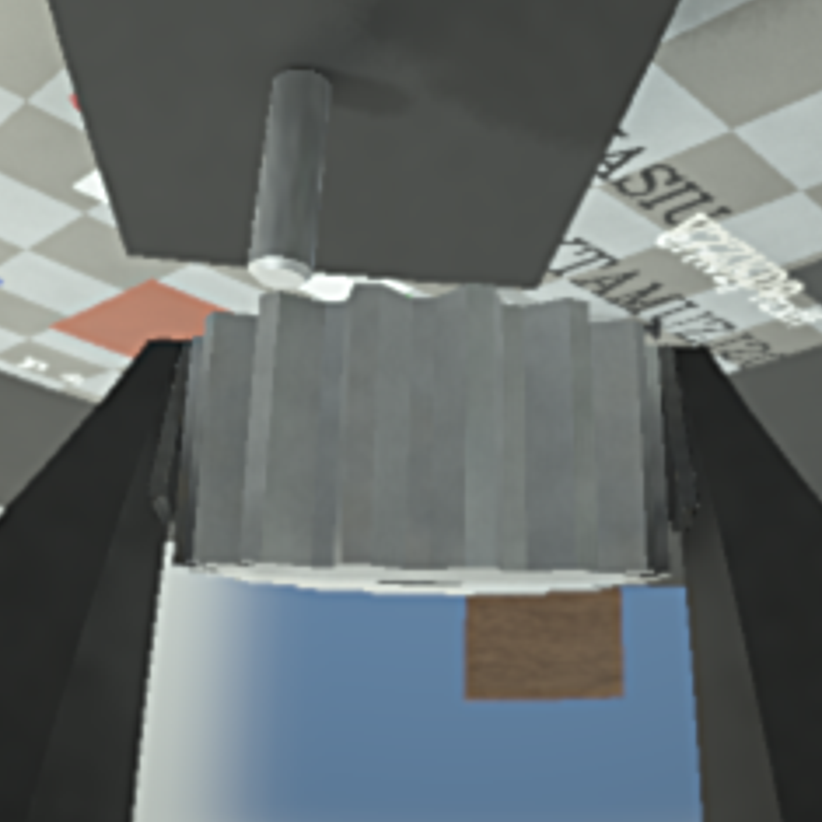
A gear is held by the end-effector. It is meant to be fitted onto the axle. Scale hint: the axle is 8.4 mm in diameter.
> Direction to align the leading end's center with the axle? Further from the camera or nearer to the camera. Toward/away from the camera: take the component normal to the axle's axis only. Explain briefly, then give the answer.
Leading end at x=424, y=360, axle at x=280, y=279
Gap along the axis ≈ 17.0 mm
Pushed straight on, it lands at x=428, y=215
Its miss has a component of 74.4 px nearer to the camera
Scale that way ≈ 3.67 px/mm
Offset = 74.4 / 3.67 = 20.3 mm
So: Further
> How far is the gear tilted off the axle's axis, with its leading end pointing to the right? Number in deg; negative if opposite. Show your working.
Leading end at x=424, y=360
20 mm back along its center line: x=421, y=554
If it were straight, that would be at x=420, y=552
The difference has a component of 2.3 px to the right
At about 10.41 px/mm, that's 2.3 / 10.41 = 0.2 mm
Its tail end leans asin(0.2 / 20) = 1° that way, so its leading end points to the left
So: -1
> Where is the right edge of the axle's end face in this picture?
x=304, y=281
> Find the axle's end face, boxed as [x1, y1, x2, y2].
[256, 268, 304, 288]
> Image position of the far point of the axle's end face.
x=280, y=288
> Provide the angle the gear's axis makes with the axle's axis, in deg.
4
